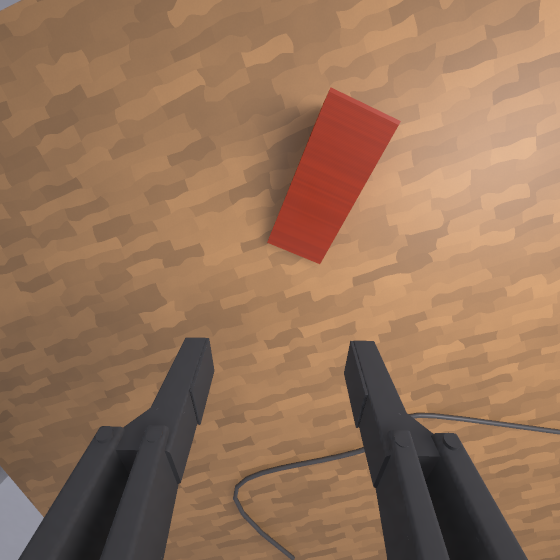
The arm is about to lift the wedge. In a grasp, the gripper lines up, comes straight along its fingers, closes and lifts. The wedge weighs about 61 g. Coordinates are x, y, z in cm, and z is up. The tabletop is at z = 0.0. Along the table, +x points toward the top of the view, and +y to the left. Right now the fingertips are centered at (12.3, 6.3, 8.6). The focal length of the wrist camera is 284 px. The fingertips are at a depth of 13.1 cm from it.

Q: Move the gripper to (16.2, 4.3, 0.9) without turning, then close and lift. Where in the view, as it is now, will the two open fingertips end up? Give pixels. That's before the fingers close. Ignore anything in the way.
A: (263, 242) and (354, 244)

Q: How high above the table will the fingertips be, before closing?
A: 0.9 cm

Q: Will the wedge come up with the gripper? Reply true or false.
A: false
